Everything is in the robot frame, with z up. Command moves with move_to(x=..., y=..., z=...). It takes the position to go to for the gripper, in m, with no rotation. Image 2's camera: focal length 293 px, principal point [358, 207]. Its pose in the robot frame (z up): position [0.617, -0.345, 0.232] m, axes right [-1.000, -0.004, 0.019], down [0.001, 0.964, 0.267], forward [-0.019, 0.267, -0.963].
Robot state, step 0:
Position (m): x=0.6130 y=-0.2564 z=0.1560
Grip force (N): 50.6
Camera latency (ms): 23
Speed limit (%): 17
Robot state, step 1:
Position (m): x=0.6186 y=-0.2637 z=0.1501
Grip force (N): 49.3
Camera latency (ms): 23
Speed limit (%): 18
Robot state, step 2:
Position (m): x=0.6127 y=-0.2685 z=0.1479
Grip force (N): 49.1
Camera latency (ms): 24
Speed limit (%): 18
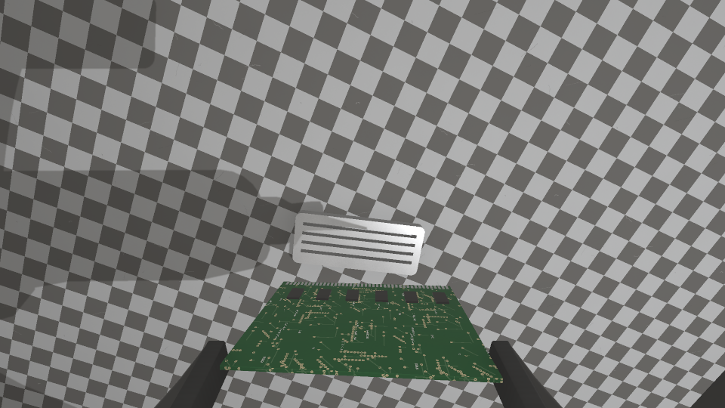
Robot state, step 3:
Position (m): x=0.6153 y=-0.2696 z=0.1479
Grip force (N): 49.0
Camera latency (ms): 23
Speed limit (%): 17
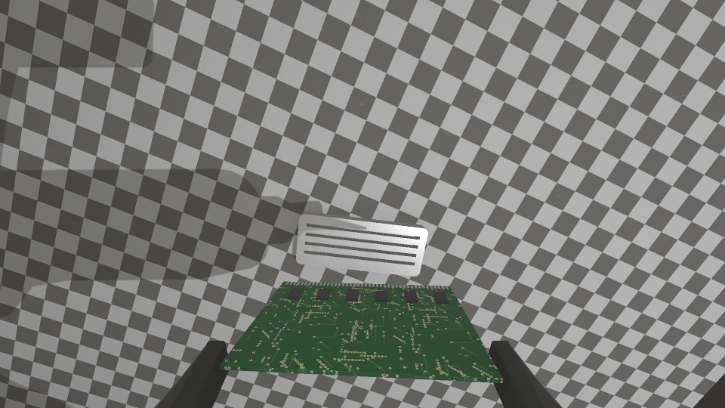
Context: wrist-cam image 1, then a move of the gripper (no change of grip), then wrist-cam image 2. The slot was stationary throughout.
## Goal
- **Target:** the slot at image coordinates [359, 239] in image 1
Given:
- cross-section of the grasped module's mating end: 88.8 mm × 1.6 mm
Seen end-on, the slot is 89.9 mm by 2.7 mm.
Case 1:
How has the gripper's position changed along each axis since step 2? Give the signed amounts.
x=0.0026 y=-0.0011 z=0.0000
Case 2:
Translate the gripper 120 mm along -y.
move_to(x=0.6153, y=-0.3896, z=0.1479)
